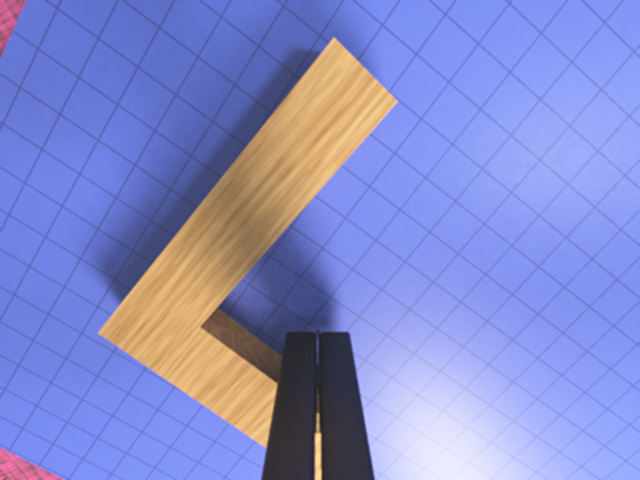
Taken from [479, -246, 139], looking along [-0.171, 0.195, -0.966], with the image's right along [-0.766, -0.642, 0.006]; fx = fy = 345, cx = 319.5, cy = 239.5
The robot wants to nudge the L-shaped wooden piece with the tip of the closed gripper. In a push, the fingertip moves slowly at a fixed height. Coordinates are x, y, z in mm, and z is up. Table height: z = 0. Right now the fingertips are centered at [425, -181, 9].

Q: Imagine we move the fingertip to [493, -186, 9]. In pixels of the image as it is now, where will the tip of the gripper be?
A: [191, 244]

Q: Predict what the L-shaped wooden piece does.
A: It slides along with almost no turn.

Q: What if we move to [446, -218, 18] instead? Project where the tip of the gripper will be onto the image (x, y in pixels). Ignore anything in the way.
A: [338, 266]
